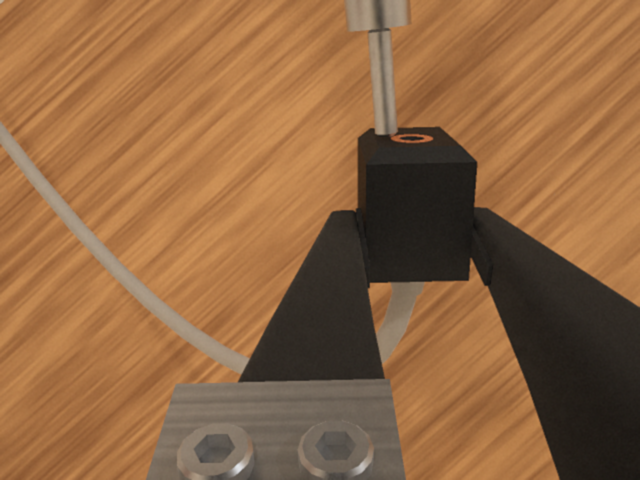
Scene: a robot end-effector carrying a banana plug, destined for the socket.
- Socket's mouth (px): [411, 138]
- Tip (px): [386, 135]
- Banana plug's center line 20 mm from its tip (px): [378, 14]
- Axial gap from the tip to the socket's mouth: 1 mm
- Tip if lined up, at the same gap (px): [412, 135]
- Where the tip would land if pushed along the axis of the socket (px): [386, 138]
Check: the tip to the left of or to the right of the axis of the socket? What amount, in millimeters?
Left, 4 mm
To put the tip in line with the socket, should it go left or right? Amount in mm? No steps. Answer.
Right, 4 mm
